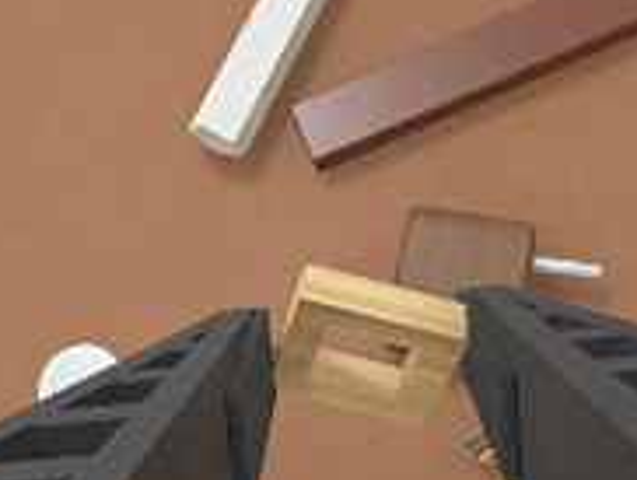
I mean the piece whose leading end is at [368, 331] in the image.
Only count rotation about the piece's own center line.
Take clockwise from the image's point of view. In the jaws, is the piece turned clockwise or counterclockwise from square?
Clockwise
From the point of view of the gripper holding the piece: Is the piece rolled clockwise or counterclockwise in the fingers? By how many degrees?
18° clockwise
